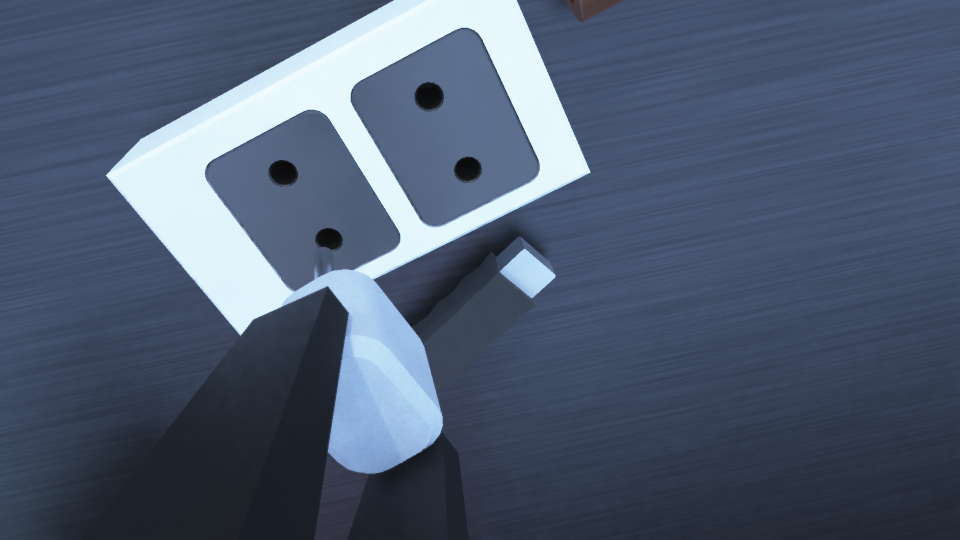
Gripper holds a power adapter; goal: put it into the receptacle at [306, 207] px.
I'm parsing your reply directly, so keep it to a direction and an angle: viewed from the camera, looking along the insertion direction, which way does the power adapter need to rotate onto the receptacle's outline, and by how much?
clockwise 3°
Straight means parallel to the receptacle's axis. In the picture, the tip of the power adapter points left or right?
left
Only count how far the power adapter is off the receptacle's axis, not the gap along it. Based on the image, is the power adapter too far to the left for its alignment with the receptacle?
No
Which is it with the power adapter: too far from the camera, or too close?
Too far from the camera, 11.5 mm.
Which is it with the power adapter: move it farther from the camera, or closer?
Move it closer to the camera, 11.5 mm.
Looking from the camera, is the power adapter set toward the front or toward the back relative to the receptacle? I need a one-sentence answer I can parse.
It is set toward the back.
